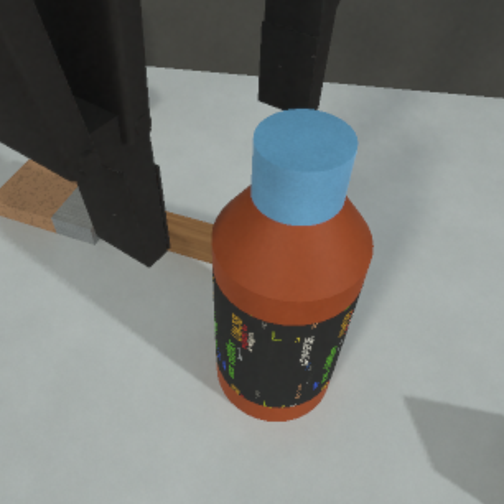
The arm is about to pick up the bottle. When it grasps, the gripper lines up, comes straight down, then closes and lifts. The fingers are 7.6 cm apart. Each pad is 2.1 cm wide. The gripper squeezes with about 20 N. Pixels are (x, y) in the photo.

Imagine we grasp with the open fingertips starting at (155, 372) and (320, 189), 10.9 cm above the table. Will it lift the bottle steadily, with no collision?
No
